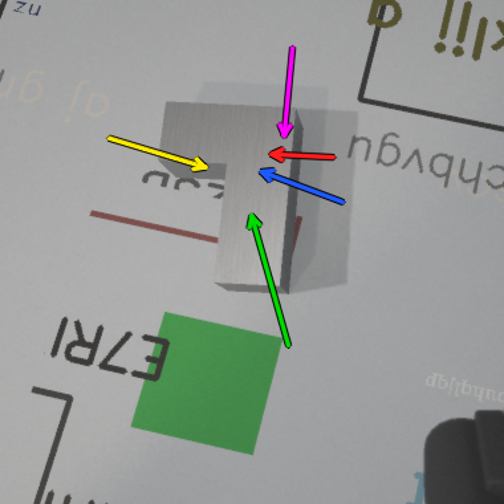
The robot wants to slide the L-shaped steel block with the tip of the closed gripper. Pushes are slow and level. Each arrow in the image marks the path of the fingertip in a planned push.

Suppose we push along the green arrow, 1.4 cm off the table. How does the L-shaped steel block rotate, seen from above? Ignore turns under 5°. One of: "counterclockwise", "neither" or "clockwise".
neither
